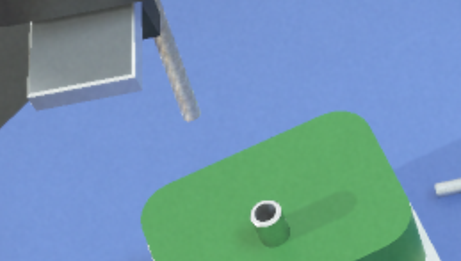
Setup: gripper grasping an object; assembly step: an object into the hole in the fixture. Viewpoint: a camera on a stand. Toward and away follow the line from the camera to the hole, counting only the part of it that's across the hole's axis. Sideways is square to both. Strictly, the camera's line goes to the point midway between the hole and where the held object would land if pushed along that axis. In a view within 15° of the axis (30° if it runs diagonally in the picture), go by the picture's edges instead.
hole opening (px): (265,212)
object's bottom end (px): (191,115)
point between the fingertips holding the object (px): (149,2)
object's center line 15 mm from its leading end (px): (175,69)
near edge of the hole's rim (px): (269,220)
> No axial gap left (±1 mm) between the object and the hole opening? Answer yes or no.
no
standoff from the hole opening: 49 mm
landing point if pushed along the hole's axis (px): (241,219)
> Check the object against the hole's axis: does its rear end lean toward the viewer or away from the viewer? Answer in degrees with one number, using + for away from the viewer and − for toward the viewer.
13
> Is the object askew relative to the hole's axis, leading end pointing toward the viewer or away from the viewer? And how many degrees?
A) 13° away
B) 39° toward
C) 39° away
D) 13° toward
D
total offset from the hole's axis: 7 mm
